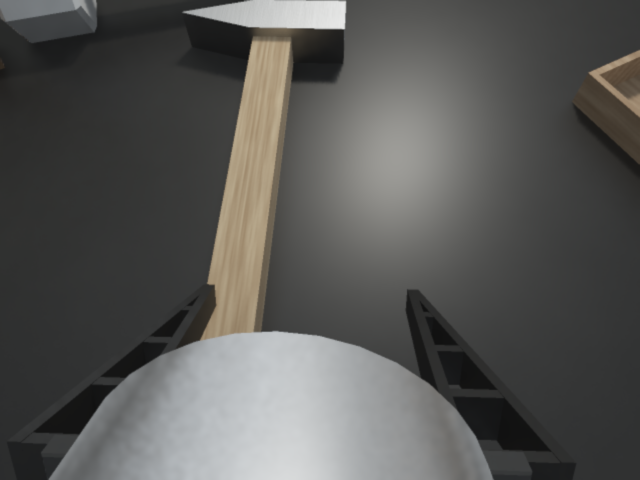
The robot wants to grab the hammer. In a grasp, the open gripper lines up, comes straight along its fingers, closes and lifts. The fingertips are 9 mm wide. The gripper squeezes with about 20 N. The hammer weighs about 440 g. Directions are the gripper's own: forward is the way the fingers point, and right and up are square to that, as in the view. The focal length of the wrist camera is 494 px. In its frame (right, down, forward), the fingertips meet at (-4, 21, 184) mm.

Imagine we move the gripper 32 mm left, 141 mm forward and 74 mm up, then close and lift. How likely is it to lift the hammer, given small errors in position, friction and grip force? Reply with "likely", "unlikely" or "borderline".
likely

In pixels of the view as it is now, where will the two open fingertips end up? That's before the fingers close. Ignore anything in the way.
(211, 73) and (331, 74)

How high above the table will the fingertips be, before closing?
9 mm

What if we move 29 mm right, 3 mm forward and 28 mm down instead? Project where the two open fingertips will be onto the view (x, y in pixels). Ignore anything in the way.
(294, 356) and (475, 361)

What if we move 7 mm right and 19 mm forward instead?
(242, 274) and (417, 278)

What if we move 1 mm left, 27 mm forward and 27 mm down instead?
(232, 323) and (393, 328)

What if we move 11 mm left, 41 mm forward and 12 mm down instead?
(214, 277) and (368, 281)
